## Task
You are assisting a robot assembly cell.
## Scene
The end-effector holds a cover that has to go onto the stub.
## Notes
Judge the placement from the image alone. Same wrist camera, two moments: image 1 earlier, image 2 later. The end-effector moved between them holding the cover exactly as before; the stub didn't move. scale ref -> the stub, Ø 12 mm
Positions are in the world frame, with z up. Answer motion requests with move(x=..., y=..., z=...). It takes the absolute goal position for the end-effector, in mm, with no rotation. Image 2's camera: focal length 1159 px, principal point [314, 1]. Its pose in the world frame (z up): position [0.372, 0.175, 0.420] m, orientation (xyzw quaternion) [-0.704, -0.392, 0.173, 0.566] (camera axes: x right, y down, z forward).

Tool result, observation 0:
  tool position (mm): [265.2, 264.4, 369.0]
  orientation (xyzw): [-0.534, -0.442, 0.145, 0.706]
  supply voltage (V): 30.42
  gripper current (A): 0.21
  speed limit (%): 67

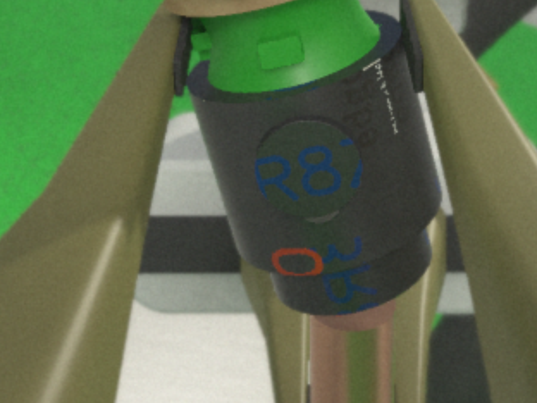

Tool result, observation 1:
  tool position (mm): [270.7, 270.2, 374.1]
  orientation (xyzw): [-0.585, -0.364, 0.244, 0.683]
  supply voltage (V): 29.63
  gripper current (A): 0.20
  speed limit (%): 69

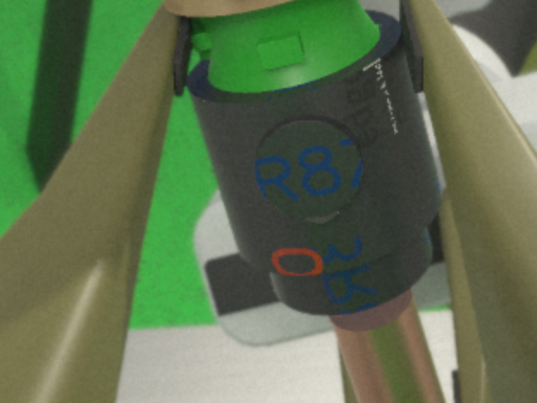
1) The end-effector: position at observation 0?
[265.2, 264.4, 369.0]

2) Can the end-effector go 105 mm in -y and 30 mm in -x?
move(x=240.7, y=165.2, z=374.1)
